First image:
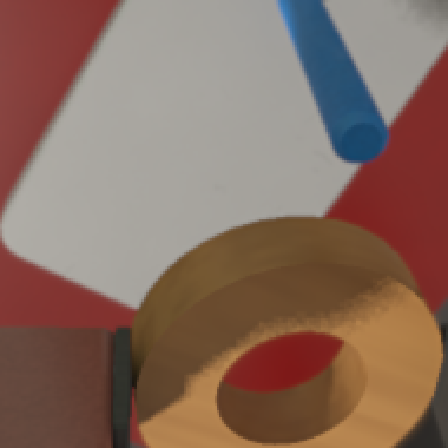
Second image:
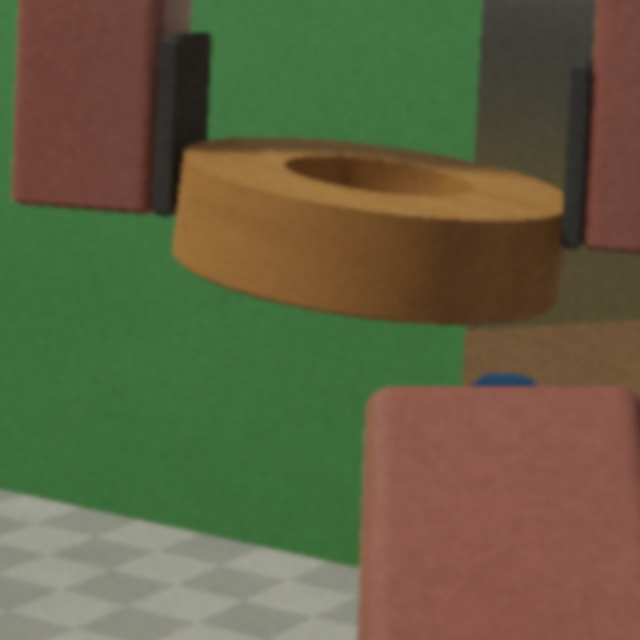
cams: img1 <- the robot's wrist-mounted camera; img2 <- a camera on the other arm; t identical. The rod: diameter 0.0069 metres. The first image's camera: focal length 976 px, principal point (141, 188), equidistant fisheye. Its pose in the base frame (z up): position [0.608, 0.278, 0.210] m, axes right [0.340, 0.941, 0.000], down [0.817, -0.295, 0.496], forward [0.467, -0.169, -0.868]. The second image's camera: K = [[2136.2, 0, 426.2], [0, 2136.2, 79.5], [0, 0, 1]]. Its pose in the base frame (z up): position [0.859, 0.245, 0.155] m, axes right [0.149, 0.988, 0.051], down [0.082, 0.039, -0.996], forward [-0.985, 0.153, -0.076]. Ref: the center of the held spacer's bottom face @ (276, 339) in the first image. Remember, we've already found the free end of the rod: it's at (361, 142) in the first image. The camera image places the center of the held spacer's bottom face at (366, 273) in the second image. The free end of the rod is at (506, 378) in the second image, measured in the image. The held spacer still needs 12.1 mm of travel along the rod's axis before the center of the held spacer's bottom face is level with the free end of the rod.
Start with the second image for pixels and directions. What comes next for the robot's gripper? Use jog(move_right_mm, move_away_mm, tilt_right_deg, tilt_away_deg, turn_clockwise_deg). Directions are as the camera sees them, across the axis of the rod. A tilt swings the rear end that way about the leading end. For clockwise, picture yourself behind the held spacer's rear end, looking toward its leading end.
jog(13.2, 16.7, -5, 3, 0)
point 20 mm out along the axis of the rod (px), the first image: (401, 235)
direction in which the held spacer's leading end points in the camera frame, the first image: [-0.09, -0.52, 0.85]
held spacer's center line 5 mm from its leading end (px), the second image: (373, 217)
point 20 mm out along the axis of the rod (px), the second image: (518, 168)
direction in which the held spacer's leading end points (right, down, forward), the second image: [-0.13, 0.98, 0.12]
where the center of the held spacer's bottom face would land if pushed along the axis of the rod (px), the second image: (359, 411)
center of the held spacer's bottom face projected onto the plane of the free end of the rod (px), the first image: (265, 277)
